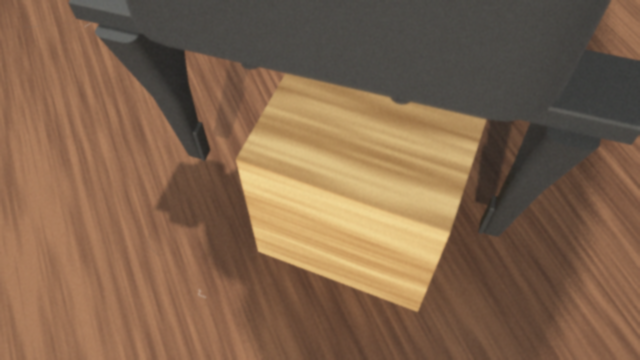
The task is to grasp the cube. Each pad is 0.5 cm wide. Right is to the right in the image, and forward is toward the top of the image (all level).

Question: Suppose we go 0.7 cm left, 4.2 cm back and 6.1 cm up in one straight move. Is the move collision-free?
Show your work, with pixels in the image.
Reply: Path of the gripper's tip: (338, 189) to (314, 216)
Height above the table: 1.5 cm to 7.7 cm
Nothing is in the way.
Answer: Yes
